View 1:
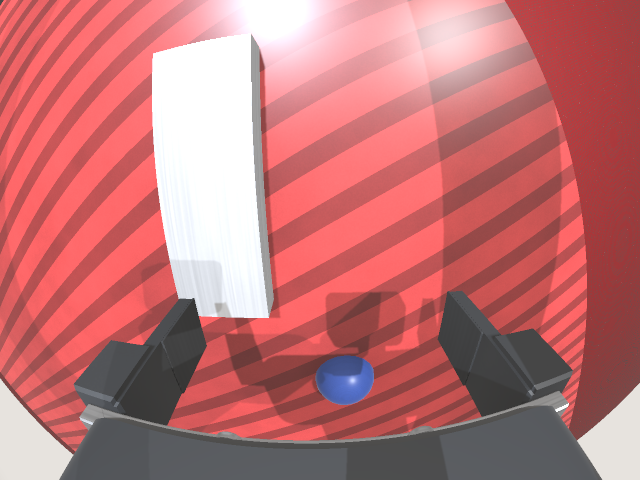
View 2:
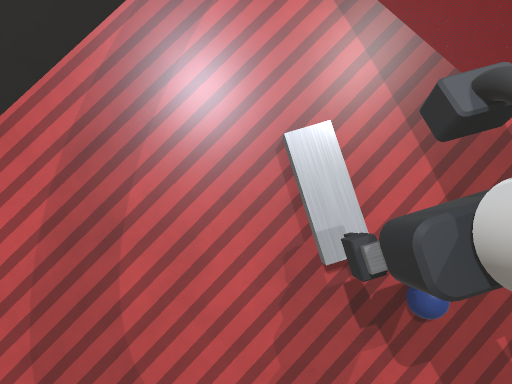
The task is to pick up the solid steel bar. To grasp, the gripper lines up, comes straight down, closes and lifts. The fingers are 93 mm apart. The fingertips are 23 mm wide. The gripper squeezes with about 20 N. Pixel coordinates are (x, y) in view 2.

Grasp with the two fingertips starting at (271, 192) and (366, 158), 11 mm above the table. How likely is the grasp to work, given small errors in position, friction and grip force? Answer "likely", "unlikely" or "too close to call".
likely
